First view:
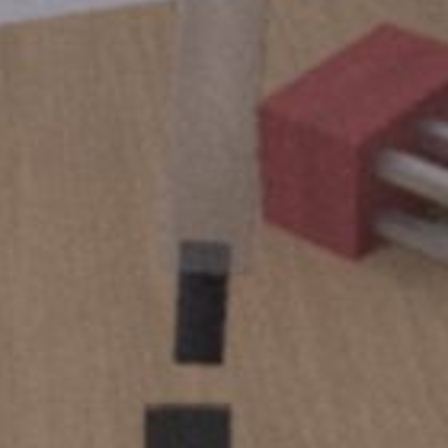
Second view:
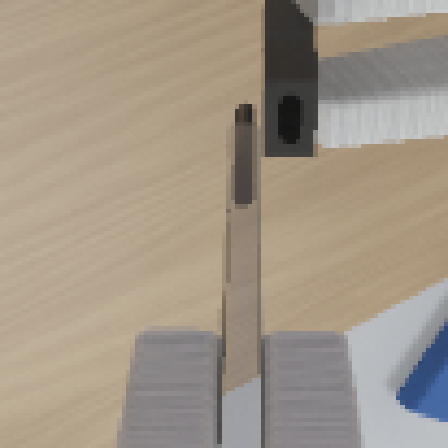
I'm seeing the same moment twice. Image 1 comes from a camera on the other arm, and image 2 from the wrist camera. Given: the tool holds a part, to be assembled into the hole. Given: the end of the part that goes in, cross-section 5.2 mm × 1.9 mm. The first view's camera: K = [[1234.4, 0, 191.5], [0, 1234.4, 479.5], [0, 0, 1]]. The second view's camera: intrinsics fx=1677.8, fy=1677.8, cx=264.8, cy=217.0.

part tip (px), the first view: x=198, y=364
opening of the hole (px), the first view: x=187, y=406
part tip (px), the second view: x=244, y=126
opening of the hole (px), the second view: x=290, y=119
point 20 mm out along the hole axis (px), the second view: x=293, y=223
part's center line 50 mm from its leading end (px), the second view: x=240, y=416
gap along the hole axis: 4 mm
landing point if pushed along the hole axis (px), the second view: x=245, y=109
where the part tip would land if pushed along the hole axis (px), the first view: x=198, y=400
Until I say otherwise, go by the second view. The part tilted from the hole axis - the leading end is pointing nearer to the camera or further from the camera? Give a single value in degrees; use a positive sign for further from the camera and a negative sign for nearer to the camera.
3.6
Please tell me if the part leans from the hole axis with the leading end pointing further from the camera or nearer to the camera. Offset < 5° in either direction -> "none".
none
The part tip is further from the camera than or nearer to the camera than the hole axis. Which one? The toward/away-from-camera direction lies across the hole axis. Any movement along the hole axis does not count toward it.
nearer
